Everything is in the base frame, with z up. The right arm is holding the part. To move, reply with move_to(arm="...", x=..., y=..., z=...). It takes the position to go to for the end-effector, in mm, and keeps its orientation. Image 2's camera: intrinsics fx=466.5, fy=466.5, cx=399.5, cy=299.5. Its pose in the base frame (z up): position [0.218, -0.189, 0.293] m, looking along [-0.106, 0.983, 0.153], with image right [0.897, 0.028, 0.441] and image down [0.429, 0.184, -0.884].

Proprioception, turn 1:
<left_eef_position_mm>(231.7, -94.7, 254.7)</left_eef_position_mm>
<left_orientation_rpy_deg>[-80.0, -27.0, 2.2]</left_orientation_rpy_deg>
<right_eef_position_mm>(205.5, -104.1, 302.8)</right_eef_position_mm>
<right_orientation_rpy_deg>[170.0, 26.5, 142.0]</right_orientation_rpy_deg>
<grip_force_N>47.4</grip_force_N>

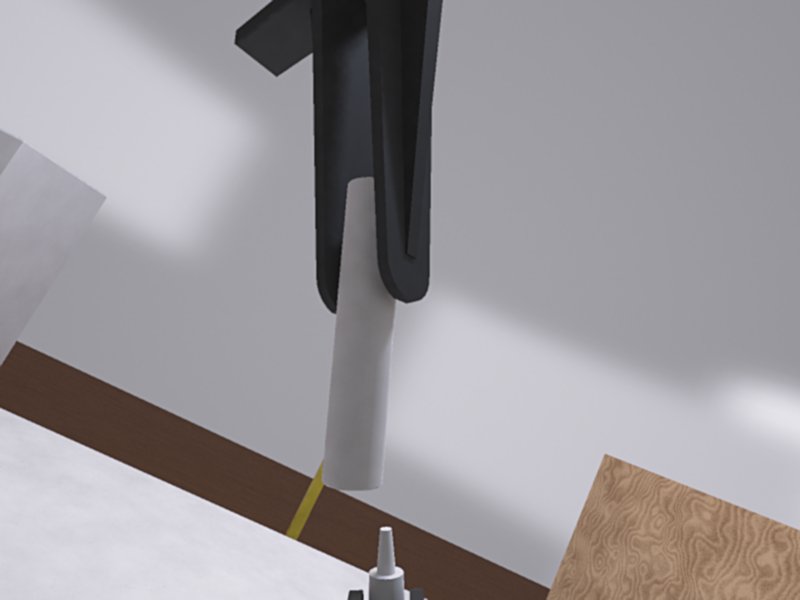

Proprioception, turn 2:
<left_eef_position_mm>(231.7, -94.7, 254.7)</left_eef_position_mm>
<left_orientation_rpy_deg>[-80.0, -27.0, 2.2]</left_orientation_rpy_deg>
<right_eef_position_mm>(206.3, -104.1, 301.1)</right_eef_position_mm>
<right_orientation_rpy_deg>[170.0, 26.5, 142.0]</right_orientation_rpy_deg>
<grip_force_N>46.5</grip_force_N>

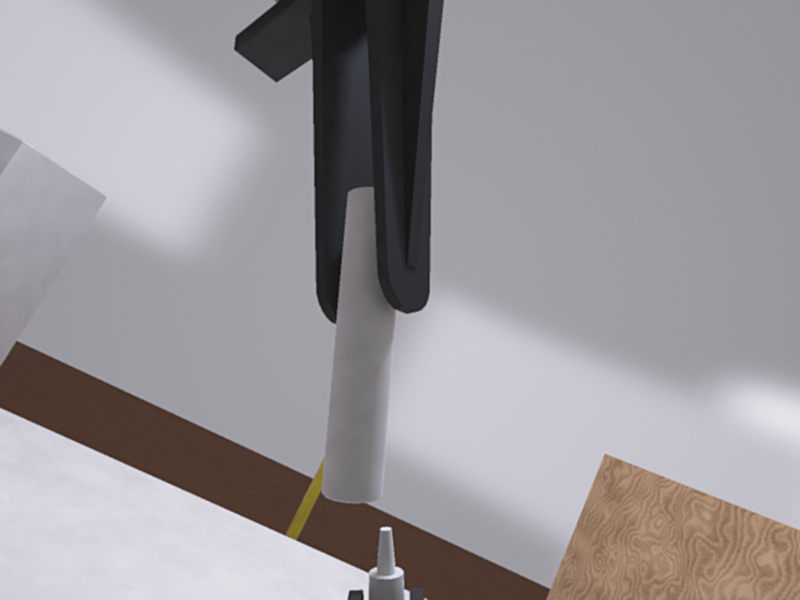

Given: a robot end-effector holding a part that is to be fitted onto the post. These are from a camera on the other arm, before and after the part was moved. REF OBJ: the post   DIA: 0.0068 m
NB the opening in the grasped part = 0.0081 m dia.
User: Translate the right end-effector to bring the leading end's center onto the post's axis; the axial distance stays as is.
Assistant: move_to(arm="right", x=211.4, y=-100.8, z=303.7)
